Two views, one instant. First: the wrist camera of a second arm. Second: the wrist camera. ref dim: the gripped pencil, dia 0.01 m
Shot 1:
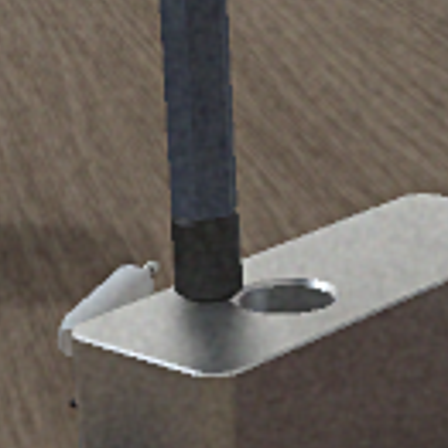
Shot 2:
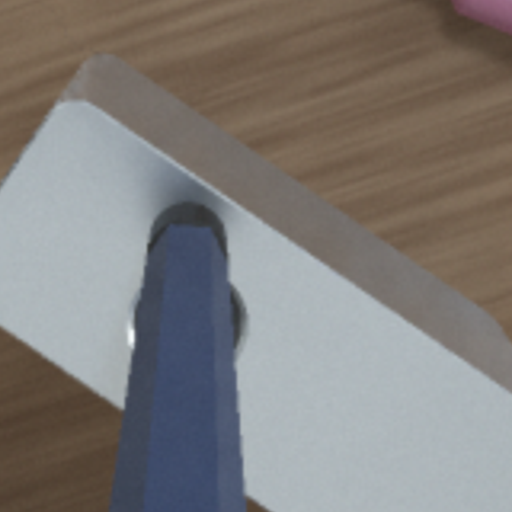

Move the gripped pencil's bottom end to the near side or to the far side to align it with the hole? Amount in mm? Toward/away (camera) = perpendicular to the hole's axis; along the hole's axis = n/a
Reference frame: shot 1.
near side, 1.5 mm
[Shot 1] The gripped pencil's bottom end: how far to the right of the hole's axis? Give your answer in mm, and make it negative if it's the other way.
-11.1
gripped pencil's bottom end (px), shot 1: (209, 294)
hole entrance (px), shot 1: (285, 295)
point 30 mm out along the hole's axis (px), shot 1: (277, 98)
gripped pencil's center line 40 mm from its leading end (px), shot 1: (195, 31)
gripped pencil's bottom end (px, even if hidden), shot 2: (187, 239)
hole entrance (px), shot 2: (187, 325)
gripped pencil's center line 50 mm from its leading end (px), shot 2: (184, 342)
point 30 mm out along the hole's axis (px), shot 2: (184, 394)
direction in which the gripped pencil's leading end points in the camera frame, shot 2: [0.01, -0.03, 1.00]
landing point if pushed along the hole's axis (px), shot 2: (187, 239)
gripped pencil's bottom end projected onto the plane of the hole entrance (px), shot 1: (209, 295)
